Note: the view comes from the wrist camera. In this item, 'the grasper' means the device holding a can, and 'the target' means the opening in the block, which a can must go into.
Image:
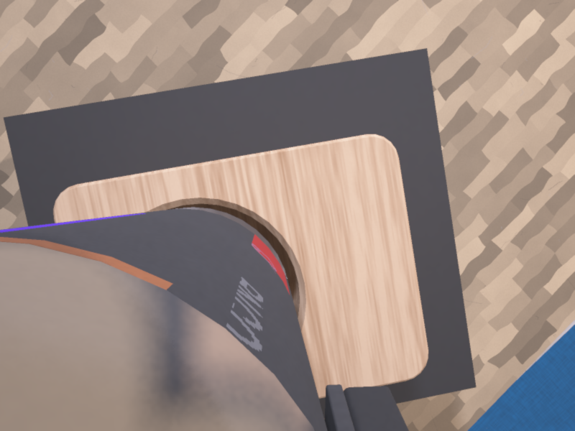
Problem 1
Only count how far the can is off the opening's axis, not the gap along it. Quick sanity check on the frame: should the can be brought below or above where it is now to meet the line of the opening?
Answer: Below
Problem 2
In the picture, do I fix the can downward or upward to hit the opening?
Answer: Fix it downward in the picture.
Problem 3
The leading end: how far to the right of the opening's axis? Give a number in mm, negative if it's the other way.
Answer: -1.6
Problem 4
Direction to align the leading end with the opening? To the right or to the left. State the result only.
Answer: right
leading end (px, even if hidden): [195, 301]
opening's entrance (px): [201, 302]
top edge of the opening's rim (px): [200, 203]
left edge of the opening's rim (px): [99, 304]
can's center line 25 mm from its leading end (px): [178, 327]
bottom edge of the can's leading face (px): [197, 386]
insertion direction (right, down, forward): [-0.05, -0.06, 1.00]
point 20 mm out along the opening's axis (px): [189, 322]
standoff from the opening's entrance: 1.1 mm
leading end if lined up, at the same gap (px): [200, 303]
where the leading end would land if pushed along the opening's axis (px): [196, 300]
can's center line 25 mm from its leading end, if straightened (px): [178, 327]
